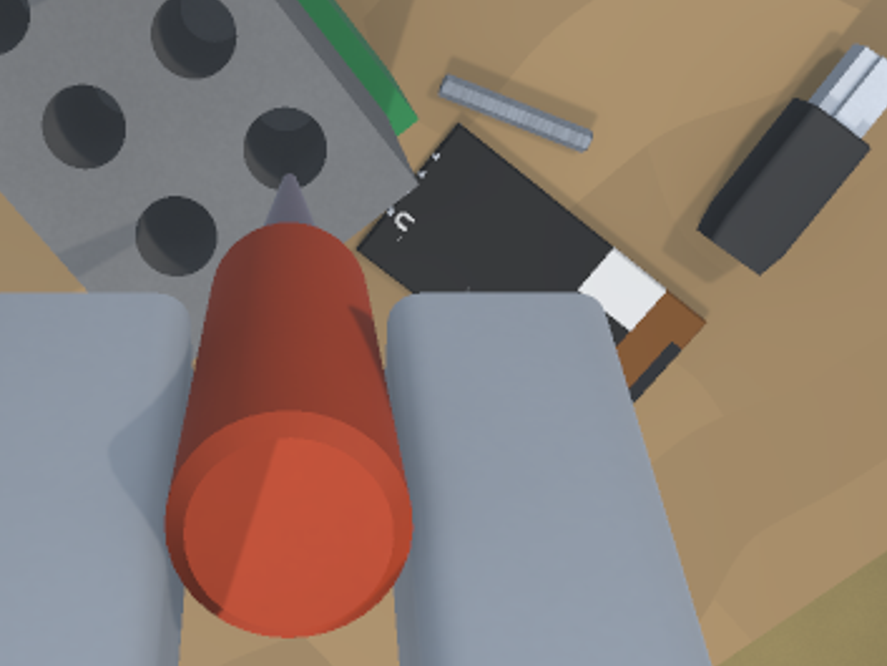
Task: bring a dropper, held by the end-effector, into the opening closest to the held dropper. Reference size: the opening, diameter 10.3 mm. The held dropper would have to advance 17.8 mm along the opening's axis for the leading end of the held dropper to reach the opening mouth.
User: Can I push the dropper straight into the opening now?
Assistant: Yes. It's lined up and straight, so push it straight in.
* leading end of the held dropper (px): (289,180)
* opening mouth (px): (285,149)
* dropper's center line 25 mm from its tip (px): (289,230)
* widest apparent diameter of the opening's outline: 84 px
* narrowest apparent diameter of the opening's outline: 83 px
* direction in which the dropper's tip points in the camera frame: [0.00, -0.31, 0.95]
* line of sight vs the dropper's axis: 10.6°
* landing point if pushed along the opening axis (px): (289,154)
